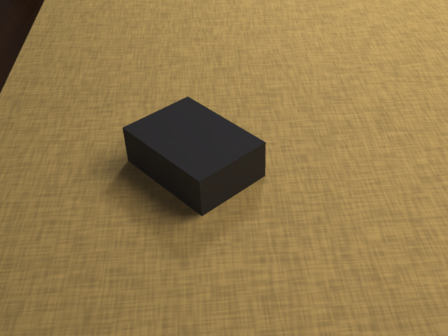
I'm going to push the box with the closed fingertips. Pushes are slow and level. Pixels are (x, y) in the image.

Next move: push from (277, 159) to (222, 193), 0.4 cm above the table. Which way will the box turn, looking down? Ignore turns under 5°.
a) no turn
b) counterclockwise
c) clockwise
c
